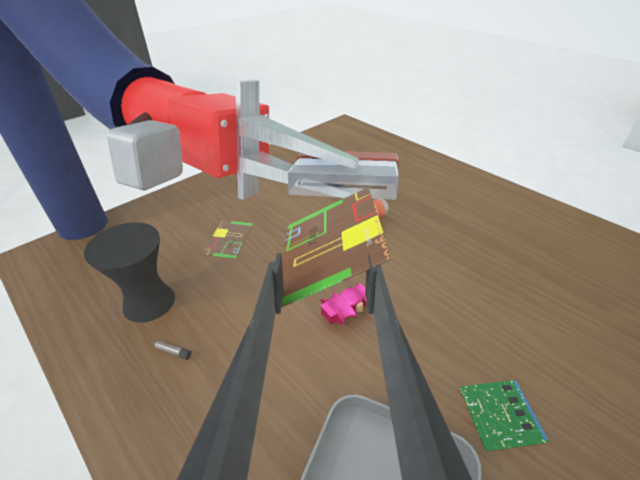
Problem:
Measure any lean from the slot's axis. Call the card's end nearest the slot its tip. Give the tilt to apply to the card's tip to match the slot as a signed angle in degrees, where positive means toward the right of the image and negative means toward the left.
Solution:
+7.5°
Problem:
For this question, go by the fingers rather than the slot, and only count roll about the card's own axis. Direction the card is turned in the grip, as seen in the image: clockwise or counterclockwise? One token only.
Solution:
counterclockwise
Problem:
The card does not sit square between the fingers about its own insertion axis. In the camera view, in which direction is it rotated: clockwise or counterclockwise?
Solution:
Counterclockwise
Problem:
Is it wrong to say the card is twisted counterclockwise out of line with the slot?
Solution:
No
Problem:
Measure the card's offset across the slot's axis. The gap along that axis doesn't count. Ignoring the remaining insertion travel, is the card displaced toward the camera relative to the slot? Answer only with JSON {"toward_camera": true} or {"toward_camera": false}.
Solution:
{"toward_camera": false}
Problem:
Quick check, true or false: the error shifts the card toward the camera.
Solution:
False
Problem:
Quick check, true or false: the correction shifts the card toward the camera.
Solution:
True
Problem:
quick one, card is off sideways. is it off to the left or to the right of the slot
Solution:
to the left
